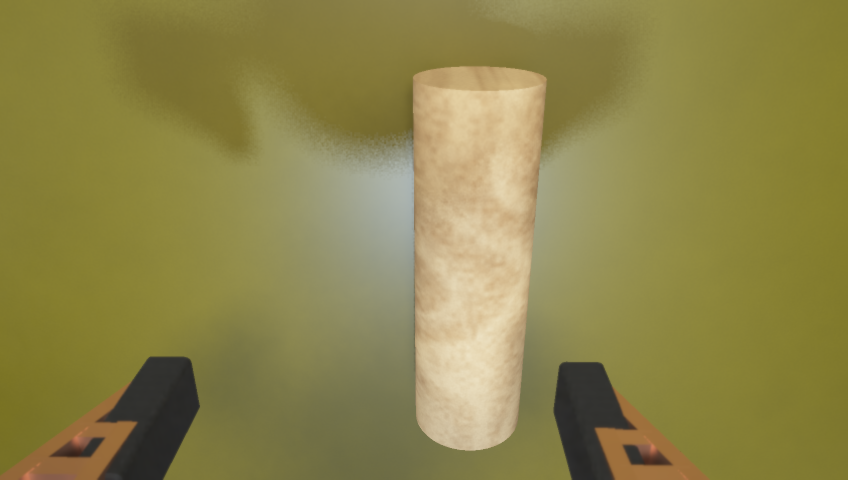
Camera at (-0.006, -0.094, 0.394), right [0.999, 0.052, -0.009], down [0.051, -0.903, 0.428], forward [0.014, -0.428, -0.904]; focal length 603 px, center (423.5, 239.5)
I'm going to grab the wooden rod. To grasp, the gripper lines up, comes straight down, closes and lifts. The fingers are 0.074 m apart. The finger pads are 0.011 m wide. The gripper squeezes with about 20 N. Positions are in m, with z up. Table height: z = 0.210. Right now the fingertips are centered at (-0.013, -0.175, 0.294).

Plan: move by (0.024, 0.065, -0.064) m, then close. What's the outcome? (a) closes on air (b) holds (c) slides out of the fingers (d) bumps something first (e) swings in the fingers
a

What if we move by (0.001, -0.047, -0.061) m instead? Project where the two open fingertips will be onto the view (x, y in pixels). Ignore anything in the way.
(279, 379) and (503, 382)
